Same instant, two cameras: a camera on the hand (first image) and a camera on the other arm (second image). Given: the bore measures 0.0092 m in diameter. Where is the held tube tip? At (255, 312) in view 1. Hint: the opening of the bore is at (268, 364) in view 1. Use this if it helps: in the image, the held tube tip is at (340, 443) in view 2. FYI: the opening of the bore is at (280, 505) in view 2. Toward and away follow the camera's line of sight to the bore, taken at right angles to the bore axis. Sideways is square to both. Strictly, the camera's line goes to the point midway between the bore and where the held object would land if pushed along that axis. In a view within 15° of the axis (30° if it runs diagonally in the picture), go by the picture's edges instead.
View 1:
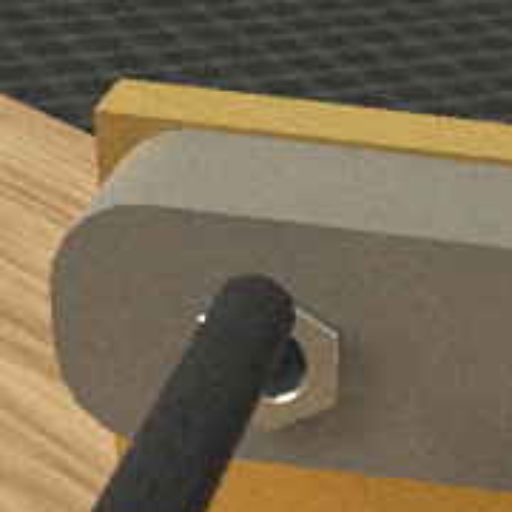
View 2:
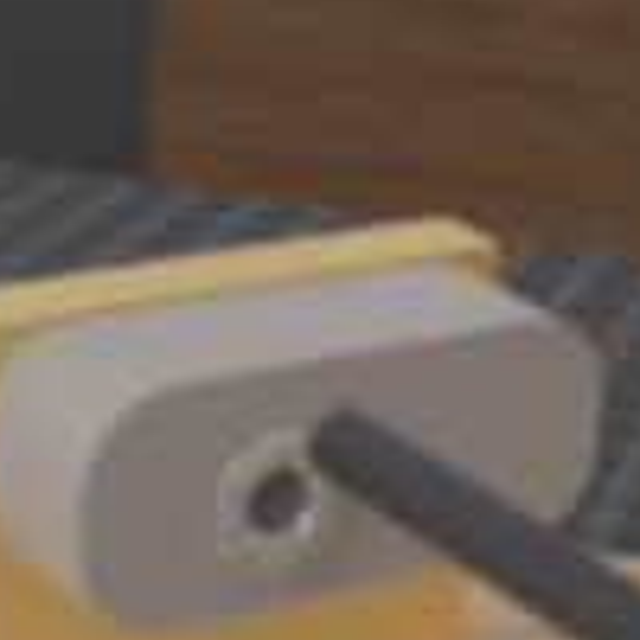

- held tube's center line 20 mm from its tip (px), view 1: (209, 400)
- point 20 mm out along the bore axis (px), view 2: (377, 568)
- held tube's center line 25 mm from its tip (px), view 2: (466, 523)
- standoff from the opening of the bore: 10 mm
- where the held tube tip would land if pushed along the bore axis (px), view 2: (290, 413)
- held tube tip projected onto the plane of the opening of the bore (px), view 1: (273, 272)

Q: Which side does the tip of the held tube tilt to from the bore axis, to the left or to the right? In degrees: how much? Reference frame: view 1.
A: 2° right

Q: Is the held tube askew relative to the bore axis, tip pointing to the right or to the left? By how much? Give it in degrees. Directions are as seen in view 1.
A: 2° right

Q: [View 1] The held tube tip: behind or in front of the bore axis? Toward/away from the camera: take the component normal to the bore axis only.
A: in front

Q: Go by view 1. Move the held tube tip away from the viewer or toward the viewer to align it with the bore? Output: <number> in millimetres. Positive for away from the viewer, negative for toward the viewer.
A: +11

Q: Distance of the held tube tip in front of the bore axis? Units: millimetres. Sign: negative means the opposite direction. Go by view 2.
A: +6
